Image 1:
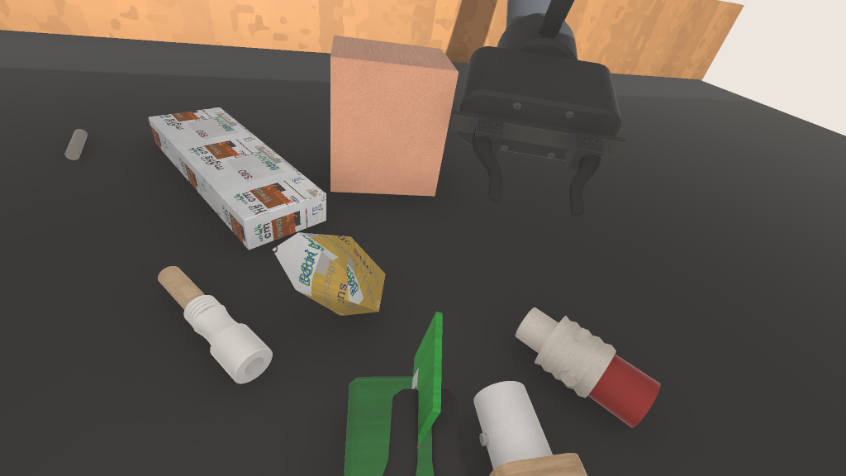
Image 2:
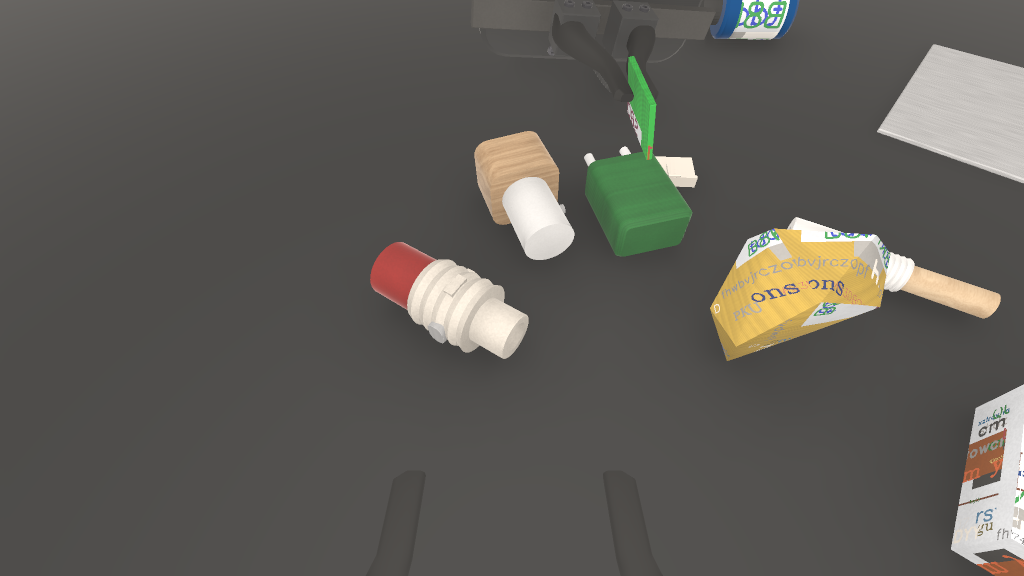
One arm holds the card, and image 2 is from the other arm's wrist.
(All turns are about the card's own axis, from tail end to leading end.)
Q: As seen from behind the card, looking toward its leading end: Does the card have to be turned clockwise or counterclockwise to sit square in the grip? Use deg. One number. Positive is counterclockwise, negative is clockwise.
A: 17
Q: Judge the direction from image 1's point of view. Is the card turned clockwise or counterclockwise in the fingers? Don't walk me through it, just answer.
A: Clockwise
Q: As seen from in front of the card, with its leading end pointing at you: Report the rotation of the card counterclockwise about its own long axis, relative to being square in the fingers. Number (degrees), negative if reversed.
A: 17
